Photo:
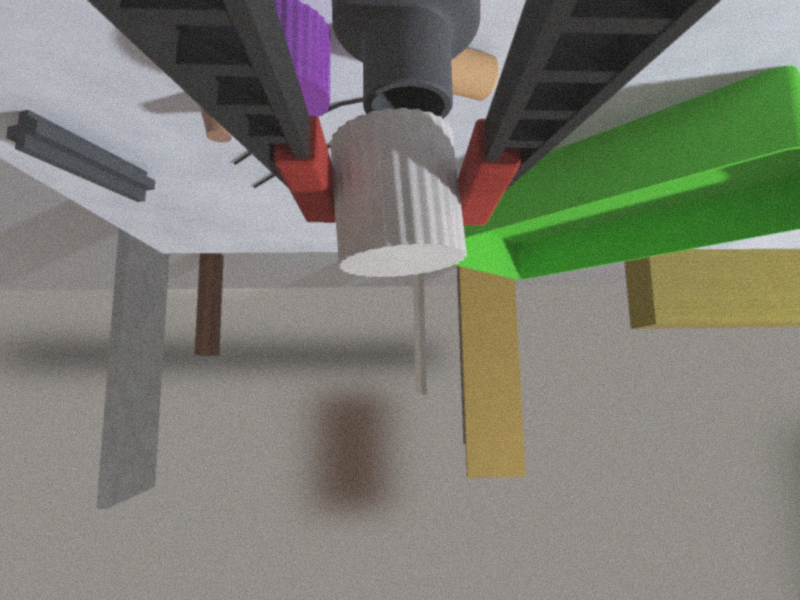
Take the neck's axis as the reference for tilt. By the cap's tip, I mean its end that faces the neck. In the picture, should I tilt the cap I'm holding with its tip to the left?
No
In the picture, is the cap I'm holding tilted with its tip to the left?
Yes
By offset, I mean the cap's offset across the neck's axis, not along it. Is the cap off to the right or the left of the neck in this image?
The left
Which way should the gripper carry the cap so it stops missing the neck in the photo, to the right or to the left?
It should carry it to the right.
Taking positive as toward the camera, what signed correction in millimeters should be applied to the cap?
-2 mm
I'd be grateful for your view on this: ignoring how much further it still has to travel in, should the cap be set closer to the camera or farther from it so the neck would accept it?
farther
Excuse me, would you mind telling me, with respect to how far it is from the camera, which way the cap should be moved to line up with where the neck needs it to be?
Farther from the camera
